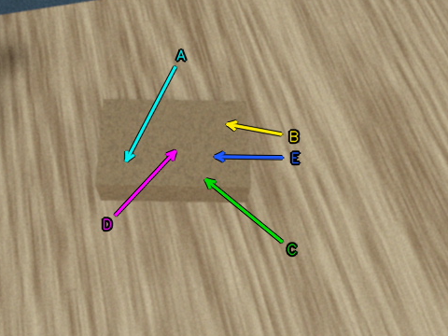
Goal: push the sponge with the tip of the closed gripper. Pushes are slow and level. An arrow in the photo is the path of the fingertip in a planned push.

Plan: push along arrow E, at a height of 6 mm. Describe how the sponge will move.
It slides along with almost no turn.
